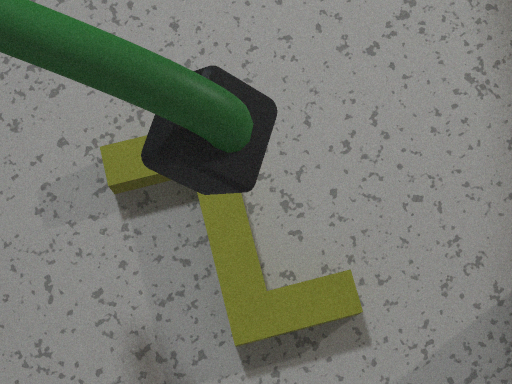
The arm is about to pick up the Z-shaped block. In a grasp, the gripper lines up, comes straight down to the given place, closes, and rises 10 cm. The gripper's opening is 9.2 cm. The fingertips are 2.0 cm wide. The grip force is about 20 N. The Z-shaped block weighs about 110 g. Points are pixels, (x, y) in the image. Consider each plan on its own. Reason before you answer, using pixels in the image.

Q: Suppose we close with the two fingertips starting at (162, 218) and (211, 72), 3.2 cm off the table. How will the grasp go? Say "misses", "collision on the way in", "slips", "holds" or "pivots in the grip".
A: Way in: clear.
Between the pads: nothing. They close 1.1 cm short of it.
Answer: misses

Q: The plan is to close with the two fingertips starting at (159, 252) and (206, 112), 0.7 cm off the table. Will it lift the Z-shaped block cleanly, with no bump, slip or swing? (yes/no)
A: Way in: clear.
The fingers overlap it by 1.4 cm from their tips.
Width at the pads: 3.7 cm
Once gripped, the pads press on it about 15° from head-on.
Weight: about 110 g
Center of mass: (228, 230), 5.3 cm horizontally from the middle of where it's gripped
The pads can hold that.
Answer: yes

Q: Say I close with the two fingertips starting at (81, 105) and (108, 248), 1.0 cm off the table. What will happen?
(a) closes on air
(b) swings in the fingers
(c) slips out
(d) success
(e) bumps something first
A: Way in: clear.
The fingers overlap it by 1.1 cm from their tips.
They meet a corner or a slope.
That's too steep for friction to hold.
Answer: c
